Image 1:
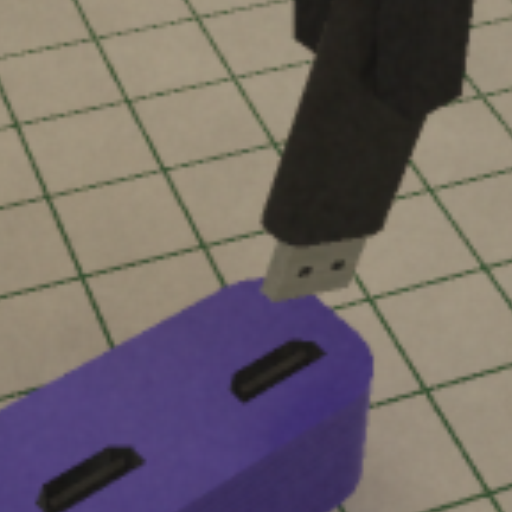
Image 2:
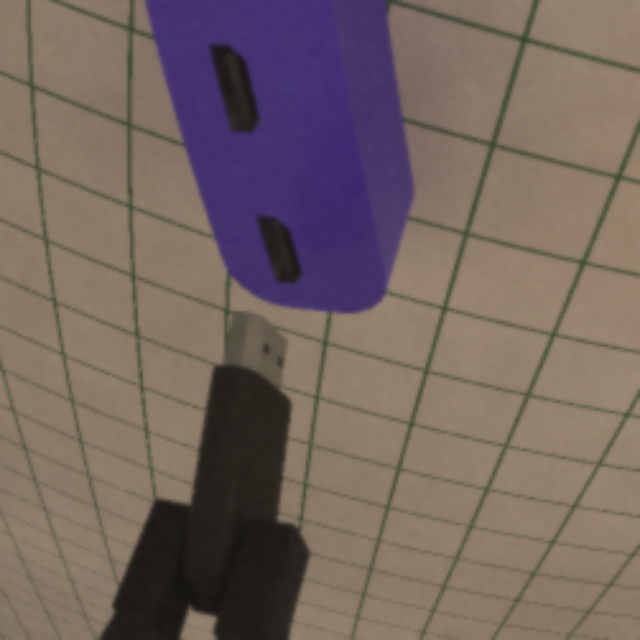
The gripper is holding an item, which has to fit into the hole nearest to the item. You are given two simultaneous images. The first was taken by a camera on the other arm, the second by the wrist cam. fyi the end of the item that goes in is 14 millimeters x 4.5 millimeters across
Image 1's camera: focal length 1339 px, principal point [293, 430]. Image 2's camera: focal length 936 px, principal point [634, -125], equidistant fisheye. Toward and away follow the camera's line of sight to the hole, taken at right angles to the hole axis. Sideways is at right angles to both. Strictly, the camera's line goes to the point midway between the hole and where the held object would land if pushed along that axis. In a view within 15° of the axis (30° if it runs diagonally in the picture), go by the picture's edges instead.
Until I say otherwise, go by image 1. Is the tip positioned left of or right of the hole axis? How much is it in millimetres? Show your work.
Tip at [300, 286], hole at [274, 367]
Gap along the axis ≈ 12.8 mm
Pushed straight in, it lands at [297, 353]
Its miss has a component of 22.4 px right
Scale that way ≈ 7.28 px/mm
Offset = 22.4 / 7.28 = 3.1 mm
=> 3.1 mm right
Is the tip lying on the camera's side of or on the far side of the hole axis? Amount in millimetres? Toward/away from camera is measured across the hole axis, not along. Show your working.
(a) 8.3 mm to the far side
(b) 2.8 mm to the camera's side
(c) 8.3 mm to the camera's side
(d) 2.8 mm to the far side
Image 1: tip at [300, 286], hole at [274, 367]
Image 2: tip at [263, 327], hole at [281, 251]
Let g be the gap along the axis, d the offset away from image 1's camera, and s the offset to the right in image 1
s ≈ 3.1 mm
In image 1 it looks 10.6 mm out along the axis: 0.67 g + 0.74 d - 0.01 s = 10.6
In image 2 it looks 2.1 mm across the axis (right is positive): 0.98 d - 0.22 s = 2.1
Solving: g = 12.7 mm, d = 2.8 mm
=> d
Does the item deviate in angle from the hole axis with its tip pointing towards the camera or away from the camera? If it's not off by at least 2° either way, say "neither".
Towards
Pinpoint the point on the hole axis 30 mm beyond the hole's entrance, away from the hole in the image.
[278, 198]
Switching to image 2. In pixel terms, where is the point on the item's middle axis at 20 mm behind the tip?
[243, 454]
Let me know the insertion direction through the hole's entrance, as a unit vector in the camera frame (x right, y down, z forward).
[0.00, -0.36, 0.93]
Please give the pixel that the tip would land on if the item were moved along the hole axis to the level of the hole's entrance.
[287, 269]
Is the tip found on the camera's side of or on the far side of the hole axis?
Far side
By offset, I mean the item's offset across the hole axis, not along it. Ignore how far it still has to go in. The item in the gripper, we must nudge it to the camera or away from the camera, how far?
To the camera, 3.6 mm.
